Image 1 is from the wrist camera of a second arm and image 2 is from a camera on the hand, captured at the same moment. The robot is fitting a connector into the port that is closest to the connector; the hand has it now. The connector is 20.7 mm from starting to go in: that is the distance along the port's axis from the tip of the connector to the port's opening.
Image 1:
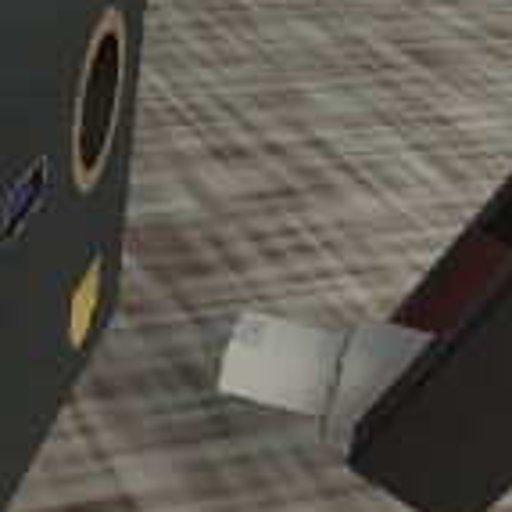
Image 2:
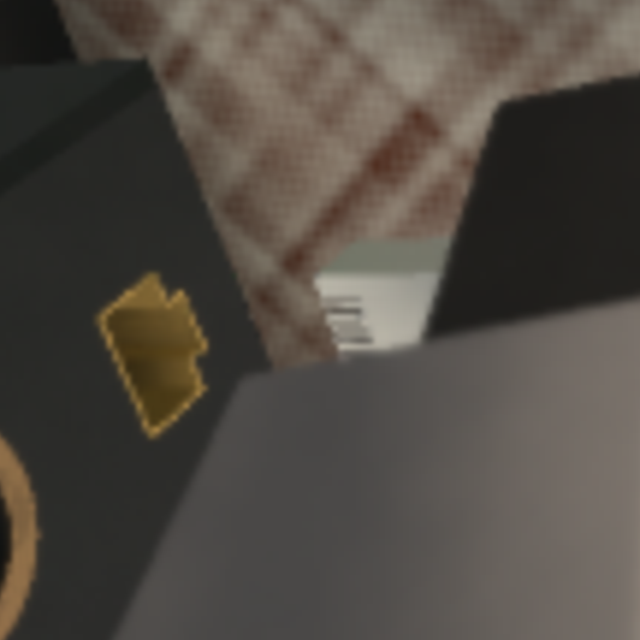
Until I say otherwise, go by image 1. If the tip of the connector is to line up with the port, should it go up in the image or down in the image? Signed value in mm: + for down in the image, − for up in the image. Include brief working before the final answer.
Leading end at (228, 348), port at (84, 301)
Gap along the axis ≈ 20.7 mm
Pushed straight in, it lands at (86, 318)
Its miss has a component of 16.3 px down in the image
Scale that way ≈ 7.19 px/mm
Offset = 16.3 / 7.19 = 2.3 mm
So: -2.3

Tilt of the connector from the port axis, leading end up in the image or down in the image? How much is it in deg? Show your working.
Leading end at (228, 348)
20 mm back along its center line: (372, 386)
If it were straight, that would be at (373, 379)
The difference has a component of 6.8 px down in the image
At about 7.48 px/mm, that's 6.8 / 7.48 = 0.9 mm
Its rear end leans asin(0.9 / 20) = 3° that way, so its leading end points up in the image
So: up, 3°

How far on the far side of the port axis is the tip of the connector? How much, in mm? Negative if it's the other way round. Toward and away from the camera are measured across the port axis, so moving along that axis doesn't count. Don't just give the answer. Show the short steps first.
Image 1: leading end at (228, 348), port at (84, 301)
Image 2: leading end at (351, 317), port at (152, 355)
Let g be the gap along the axis, d the offset away from image 1's camera, and s the offset downward in image 1
s ≈ 2.3 mm
In image 1 it looks 21.0 mm out along the axis: 0.98 g + 0.22 d = 21.0
In image 2 it looks -3.7 mm across the axis (down is positive): -1.0 d - 0.03 s = -3.7
Solving: g = 20.6 mm, d = 3.6 mm
So: 3.6
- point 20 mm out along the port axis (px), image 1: (224, 330)
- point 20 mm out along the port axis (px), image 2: (327, 359)
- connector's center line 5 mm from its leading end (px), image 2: (399, 316)
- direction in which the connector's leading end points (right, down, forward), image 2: [-0.91, 0.03, 0.41]
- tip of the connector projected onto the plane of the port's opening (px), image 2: (171, 315)

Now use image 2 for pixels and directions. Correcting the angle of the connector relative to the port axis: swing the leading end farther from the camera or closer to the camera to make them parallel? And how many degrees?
farther, 3°
